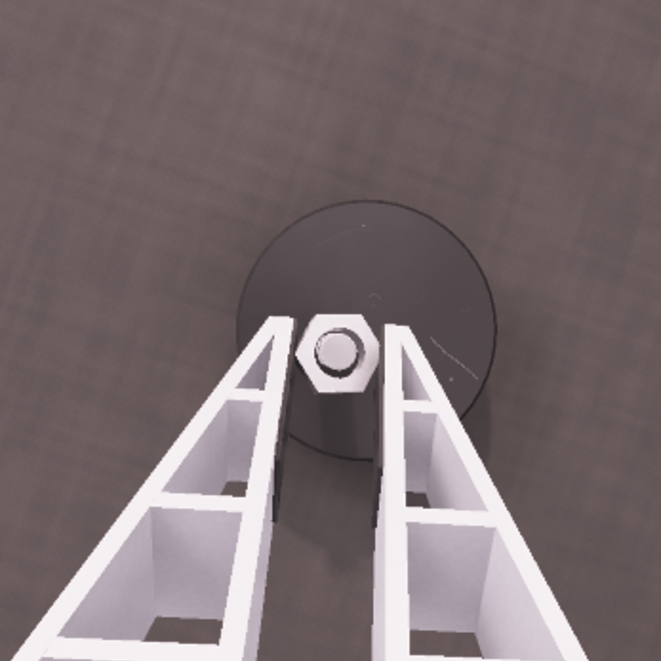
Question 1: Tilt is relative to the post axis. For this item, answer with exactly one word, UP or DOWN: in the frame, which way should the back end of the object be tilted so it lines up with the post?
DOWN
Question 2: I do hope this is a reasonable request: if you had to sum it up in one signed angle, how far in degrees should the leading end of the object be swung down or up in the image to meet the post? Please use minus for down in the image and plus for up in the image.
+5°
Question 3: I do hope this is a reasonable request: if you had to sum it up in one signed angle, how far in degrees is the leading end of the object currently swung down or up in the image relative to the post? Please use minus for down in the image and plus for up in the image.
-5°
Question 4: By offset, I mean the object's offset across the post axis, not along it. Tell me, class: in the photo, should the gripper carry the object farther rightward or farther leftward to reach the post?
It should carry it farther rightward.
